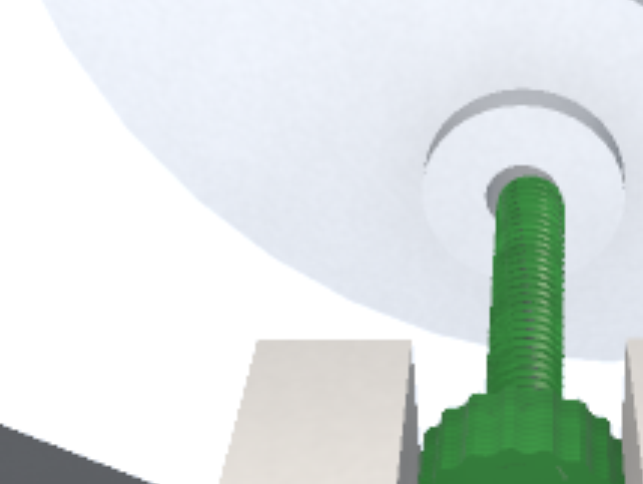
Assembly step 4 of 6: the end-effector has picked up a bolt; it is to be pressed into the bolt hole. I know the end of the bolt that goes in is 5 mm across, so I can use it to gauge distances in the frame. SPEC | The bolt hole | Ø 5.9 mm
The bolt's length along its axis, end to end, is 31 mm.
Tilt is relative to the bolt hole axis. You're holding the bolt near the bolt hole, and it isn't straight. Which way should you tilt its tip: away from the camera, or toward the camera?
away
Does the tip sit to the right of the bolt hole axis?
Yes
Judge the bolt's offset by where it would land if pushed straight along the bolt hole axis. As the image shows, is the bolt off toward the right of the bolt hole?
Yes
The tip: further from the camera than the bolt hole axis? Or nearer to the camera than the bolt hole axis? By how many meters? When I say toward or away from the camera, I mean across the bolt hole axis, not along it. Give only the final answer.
0.0036 m nearer
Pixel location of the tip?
x=530, y=202
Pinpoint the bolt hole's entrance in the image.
x=523, y=198
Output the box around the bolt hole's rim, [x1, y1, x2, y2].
[485, 165, 560, 229]
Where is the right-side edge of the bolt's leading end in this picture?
x=563, y=204
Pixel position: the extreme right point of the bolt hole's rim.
x=560, y=200
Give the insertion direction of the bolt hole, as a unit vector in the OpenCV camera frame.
[0.05, -0.65, 0.76]
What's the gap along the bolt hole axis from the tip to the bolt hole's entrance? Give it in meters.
0.0065 m
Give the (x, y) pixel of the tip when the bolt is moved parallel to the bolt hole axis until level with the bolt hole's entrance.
x=533, y=158
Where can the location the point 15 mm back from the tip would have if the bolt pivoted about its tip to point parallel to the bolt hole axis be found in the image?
x=523, y=325
